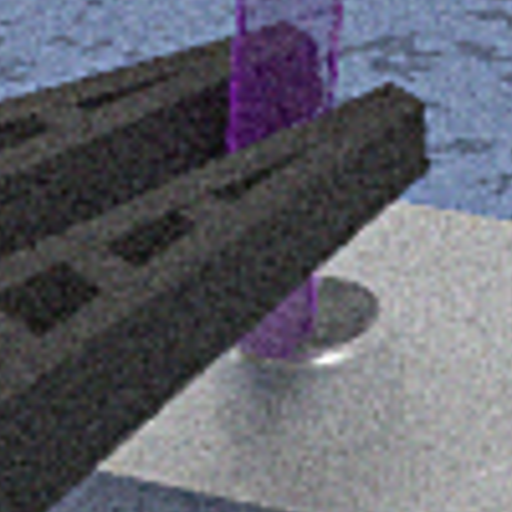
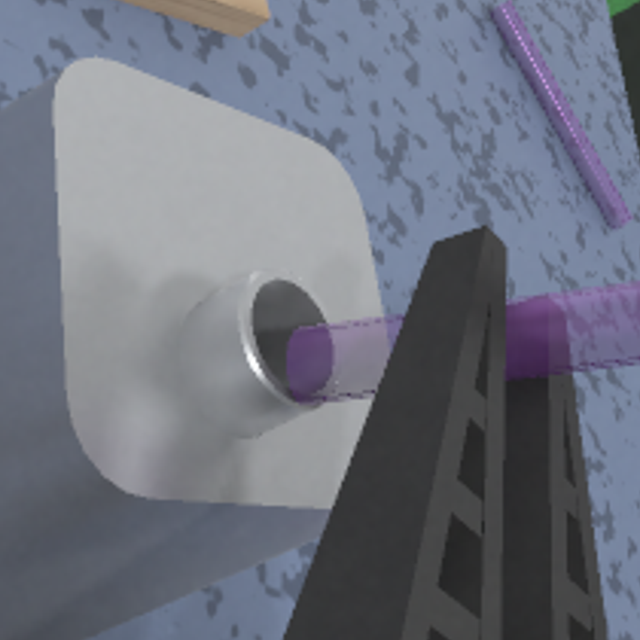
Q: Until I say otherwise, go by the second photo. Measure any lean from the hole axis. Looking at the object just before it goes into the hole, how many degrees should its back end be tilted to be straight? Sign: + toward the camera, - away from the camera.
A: +10°

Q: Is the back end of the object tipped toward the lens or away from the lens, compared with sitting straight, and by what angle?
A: Away from the lens, 10°

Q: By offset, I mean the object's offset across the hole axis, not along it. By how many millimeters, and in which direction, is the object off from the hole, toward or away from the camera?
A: 2.5 mm toward the camera

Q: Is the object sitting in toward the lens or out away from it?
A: in

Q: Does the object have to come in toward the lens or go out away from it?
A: out

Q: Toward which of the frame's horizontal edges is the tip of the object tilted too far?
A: Toward the top edge

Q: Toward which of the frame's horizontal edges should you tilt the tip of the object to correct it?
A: Toward the bottom edge

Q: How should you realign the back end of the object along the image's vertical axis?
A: Tilt it up

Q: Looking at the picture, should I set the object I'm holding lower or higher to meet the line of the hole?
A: higher
